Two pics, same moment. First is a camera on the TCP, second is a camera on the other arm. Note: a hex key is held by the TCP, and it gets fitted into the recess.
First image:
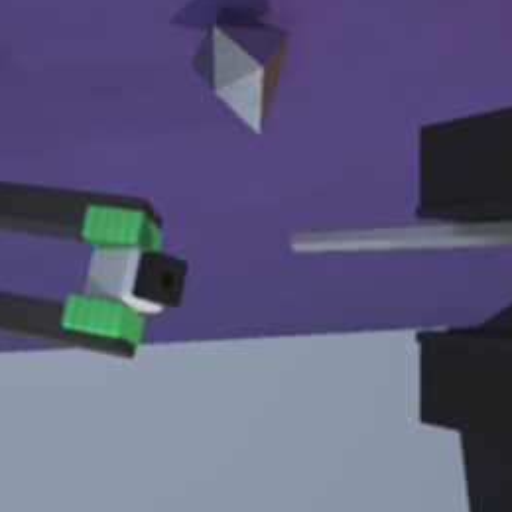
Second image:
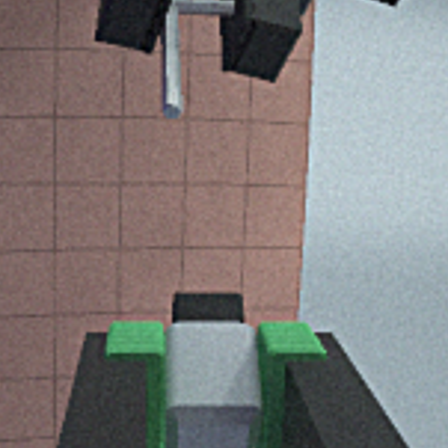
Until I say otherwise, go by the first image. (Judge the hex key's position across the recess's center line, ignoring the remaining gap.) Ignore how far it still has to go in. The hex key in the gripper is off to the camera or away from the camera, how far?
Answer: To the camera, 7.0 mm.
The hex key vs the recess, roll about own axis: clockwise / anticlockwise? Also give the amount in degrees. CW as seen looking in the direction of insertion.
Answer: Unclear from this view: probably between 22° clockwise and 15° anticlockwise. I'd look again from closer, or from another side.
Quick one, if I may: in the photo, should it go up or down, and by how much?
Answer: Down, 7.3 mm
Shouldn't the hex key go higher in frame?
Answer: No
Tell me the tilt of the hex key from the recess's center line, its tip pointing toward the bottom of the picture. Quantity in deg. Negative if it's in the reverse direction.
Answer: 0
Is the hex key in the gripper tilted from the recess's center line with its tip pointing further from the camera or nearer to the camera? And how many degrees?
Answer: 0°
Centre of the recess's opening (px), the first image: [168, 279]
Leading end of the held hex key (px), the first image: [295, 240]
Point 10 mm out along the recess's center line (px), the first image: [199, 279]
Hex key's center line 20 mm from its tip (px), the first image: [401, 236]
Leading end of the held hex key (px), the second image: [172, 112]
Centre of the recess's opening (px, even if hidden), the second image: [206, 314]
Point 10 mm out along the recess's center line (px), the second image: [204, 268]
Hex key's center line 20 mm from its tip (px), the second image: [170, 54]
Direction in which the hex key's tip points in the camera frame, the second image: [0.00, 0.82, -0.57]
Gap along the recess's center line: 41.6 mm
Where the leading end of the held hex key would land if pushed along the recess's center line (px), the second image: [176, 276]
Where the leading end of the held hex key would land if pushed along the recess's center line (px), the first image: [143, 247]
